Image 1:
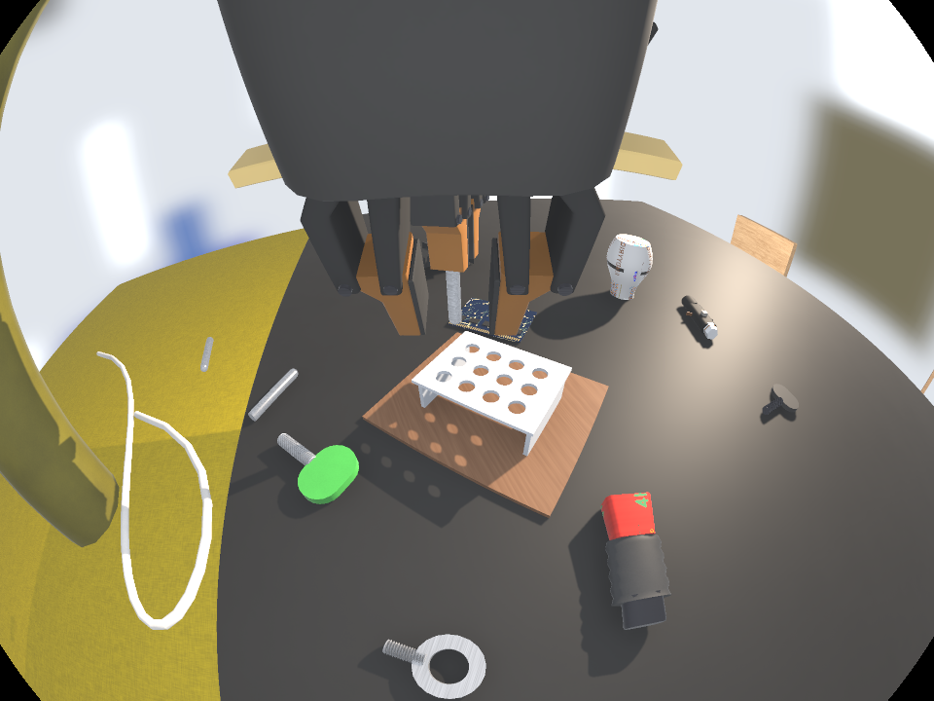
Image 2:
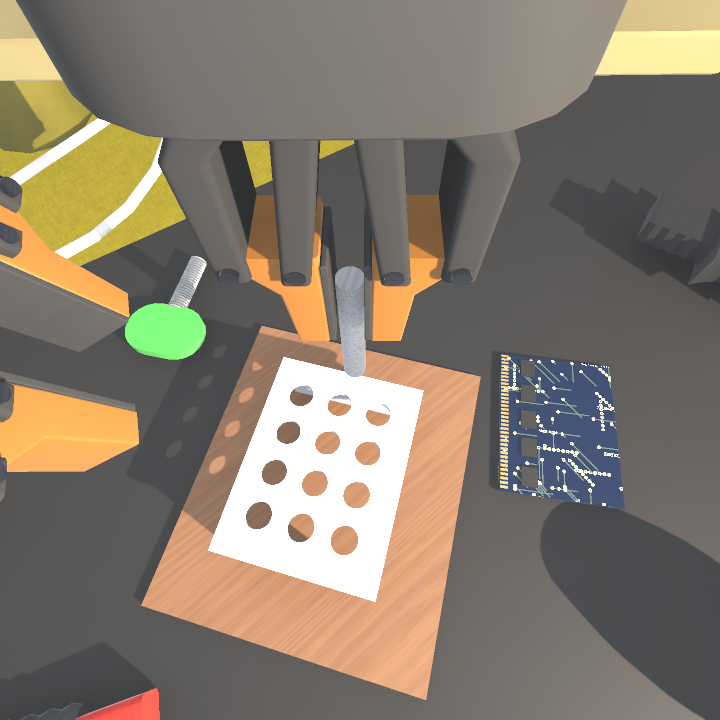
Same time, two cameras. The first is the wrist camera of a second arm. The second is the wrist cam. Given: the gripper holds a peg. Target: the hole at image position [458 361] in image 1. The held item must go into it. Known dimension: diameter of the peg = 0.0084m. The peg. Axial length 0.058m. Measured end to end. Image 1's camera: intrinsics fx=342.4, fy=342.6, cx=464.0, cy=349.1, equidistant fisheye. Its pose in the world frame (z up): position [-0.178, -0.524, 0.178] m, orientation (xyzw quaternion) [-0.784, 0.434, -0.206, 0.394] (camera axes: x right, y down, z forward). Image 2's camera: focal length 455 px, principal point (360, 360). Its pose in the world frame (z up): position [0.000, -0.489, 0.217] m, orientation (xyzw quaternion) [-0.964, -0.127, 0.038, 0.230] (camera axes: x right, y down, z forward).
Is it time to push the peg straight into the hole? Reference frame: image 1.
No. Move the peg 1.0 mm right and 8.4 mm to the near side. Then push it straight in.

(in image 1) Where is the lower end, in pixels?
(455, 323)

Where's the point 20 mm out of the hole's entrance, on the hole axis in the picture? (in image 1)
(457, 337)

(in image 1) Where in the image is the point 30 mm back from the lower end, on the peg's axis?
(453, 281)

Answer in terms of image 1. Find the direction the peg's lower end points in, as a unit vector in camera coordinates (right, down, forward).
[0.03, 0.80, 0.60]

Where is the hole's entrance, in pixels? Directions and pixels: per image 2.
(339, 404)

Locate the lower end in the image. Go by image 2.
(355, 371)

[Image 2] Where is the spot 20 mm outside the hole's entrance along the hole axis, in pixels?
(336, 385)

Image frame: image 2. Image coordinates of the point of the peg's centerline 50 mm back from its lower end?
(350, 295)

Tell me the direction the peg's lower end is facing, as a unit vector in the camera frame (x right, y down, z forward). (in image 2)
[0.02, 0.46, 0.89]

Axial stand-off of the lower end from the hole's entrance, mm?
25.3 mm

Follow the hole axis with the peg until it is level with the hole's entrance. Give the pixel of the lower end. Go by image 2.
(356, 396)

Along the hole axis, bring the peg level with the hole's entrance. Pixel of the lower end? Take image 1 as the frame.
(456, 354)
